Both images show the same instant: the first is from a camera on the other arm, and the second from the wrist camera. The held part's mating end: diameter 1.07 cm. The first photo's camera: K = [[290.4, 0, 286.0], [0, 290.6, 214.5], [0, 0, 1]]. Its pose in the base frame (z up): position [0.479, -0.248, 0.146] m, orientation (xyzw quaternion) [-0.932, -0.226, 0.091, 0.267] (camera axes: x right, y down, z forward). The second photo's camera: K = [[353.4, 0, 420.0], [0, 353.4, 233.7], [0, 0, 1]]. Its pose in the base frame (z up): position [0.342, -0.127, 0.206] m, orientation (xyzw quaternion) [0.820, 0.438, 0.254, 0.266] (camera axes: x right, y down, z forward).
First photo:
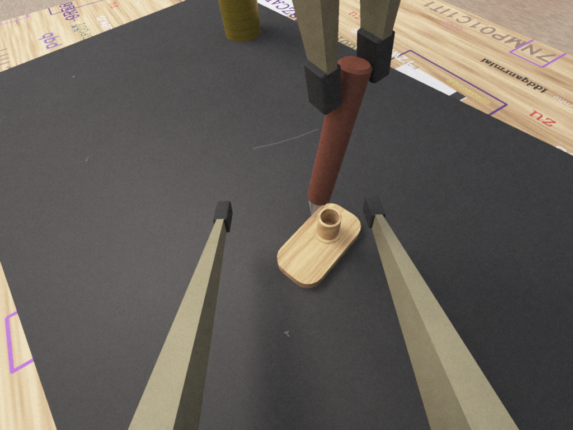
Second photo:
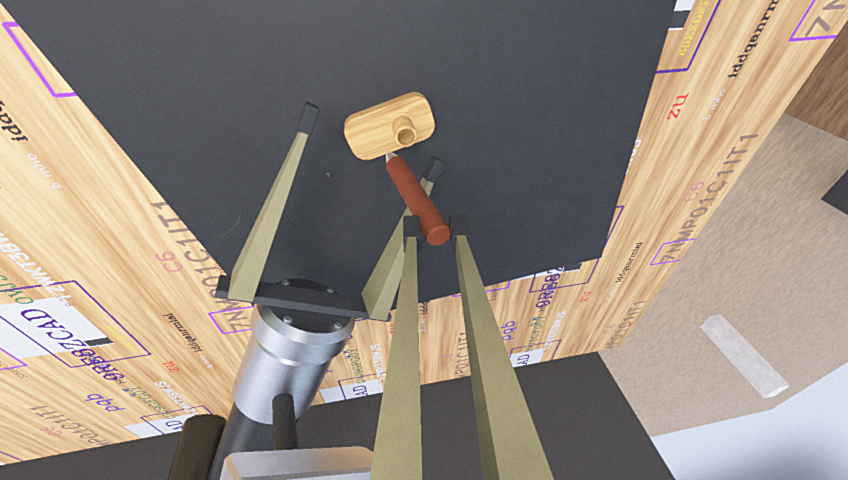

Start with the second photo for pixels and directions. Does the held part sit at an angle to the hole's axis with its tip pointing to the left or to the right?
Left

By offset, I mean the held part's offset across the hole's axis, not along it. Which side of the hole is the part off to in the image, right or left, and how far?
Left, 14.1 mm
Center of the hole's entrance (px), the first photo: (329,216)
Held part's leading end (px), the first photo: (313,216)
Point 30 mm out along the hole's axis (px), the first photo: (334,186)
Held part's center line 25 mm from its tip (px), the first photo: (321,185)
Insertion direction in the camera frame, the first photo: [0.05, 0.54, 0.84]
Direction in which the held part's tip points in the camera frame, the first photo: [-0.10, 0.62, 0.78]
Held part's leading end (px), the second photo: (387,151)
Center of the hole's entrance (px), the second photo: (406,137)
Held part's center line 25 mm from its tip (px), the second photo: (399,171)
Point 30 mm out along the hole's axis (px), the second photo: (413,160)
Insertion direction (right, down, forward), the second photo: [-0.18, -0.66, 0.73]
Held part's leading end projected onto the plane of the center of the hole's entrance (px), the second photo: (385,141)
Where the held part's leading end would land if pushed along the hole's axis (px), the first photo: (312,229)

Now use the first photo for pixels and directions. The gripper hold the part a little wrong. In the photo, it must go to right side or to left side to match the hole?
Right side

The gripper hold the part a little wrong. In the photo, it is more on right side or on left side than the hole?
Left side
